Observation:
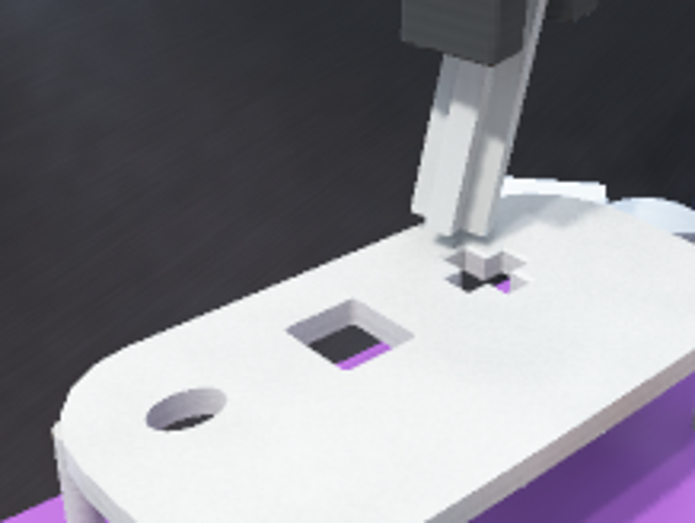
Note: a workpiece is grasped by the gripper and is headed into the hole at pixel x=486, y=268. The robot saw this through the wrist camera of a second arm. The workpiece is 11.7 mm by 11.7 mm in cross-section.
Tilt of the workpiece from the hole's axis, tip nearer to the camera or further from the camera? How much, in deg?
5° nearer
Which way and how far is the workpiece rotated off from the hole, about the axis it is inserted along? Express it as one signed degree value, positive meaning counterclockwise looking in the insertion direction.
+22°
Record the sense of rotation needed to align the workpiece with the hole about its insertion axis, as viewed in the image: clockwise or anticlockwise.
clockwise
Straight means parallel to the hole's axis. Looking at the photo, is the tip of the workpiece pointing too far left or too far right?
It's pointing too far left.
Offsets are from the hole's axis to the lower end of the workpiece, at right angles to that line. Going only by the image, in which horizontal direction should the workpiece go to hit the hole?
Rightward
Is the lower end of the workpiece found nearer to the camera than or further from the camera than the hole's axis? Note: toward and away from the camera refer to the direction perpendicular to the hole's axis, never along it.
further
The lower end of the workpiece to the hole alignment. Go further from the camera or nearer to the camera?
nearer
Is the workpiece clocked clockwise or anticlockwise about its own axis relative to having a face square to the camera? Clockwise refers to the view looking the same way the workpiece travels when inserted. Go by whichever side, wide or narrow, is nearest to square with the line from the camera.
clockwise
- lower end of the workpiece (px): [451, 219]
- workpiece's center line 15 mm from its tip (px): [472, 125]
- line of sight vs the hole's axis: 60°
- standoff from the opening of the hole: 2.5 mm
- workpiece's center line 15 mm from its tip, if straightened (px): [457, 126]
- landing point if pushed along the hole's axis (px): [450, 234]
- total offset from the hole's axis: 10.7 mm
